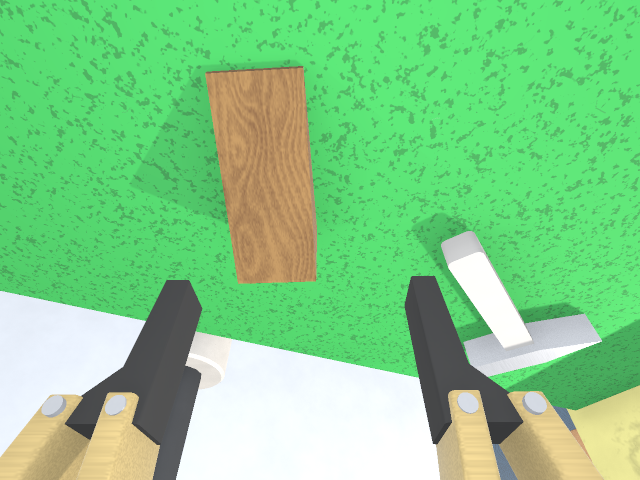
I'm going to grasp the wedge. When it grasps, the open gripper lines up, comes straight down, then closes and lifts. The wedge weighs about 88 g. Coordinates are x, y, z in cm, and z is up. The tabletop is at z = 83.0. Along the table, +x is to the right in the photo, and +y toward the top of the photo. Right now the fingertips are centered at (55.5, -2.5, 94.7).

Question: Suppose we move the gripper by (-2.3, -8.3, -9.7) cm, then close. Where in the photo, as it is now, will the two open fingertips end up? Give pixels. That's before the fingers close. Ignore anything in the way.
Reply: (228, 255) and (328, 253)

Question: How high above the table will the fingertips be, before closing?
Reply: 2.0 cm

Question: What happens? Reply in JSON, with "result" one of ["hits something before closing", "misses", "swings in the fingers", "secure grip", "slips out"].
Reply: {"result": "secure grip"}
